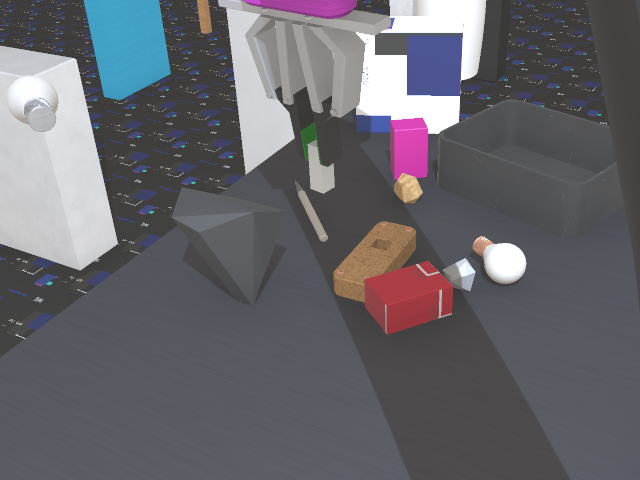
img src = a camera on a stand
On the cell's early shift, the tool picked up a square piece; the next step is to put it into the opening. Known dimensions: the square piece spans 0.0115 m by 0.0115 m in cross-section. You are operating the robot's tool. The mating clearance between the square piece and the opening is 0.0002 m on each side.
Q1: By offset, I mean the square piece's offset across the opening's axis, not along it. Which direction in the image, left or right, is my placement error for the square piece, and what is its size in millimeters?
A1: Left, 38.0 mm

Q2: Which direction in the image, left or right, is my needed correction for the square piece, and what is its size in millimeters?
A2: Right, 38.0 mm

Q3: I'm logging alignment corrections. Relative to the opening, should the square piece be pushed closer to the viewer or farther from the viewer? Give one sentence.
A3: It should be pushed closer to the viewer.

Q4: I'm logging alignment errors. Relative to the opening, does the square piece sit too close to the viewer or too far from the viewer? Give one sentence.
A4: It sits too far from the viewer.

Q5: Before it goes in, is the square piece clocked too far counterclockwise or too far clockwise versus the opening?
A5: clockwise

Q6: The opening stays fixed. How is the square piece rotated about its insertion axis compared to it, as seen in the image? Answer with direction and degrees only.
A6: clockwise 12 degrees

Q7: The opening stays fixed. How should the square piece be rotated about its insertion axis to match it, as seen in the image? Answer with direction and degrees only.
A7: counterclockwise 12 degrees
